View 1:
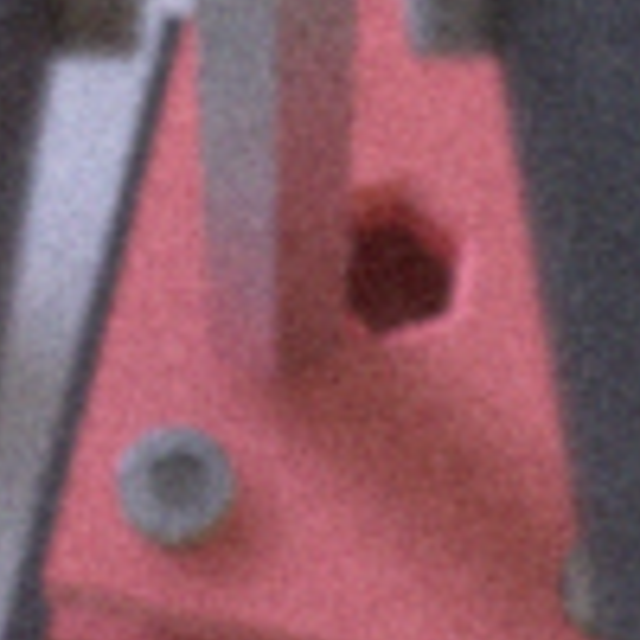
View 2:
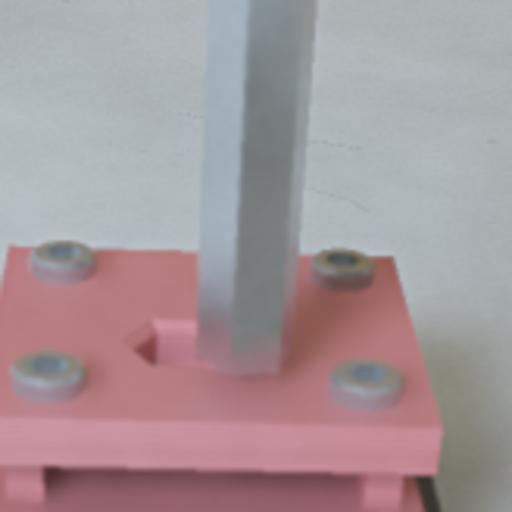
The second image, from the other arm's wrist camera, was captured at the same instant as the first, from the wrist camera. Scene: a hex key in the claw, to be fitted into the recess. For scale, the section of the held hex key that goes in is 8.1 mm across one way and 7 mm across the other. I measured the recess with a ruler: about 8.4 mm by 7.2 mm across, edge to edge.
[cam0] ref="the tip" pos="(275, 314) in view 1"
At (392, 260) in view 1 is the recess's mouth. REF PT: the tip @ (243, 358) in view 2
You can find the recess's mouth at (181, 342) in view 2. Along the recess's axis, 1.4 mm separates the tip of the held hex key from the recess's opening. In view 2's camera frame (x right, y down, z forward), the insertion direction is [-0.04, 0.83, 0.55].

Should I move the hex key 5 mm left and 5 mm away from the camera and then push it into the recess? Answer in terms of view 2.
Not yet. Tilt the hex key's rear end 3 deg away from the camera, pivoting on its tip. Roll it 12 deg clockwise, as seen from its rear end. Then make that move, and push it straight in.
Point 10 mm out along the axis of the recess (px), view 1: (406, 179)
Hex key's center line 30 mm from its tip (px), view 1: (275, 38)
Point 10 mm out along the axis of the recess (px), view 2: (185, 231)
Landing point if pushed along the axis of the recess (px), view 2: (242, 373)
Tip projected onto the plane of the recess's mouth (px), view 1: (274, 324)

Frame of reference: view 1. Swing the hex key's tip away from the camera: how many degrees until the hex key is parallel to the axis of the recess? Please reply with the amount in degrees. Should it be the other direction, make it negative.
0
